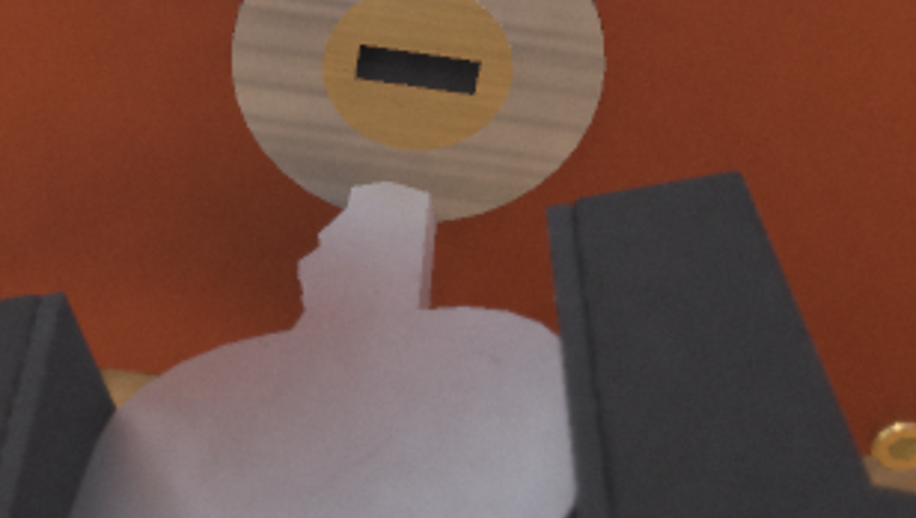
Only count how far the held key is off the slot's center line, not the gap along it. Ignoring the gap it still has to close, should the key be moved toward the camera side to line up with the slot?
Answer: Yes
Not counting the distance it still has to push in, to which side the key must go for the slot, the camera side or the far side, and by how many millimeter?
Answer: To the camera side, 1.2 mm.
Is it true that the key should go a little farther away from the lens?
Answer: No
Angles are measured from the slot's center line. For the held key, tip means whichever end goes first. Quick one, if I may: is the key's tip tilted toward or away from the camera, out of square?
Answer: Away
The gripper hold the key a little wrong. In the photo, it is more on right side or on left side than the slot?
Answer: Left side
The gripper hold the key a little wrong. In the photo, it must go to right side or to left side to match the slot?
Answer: Right side
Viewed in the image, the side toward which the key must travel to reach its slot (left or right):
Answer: Right
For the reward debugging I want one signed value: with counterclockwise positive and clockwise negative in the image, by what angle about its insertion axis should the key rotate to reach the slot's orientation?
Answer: -21°
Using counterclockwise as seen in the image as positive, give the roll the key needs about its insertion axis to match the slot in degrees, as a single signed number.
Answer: -21
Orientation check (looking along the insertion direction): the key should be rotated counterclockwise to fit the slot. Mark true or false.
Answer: False
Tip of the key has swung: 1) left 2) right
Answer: 2
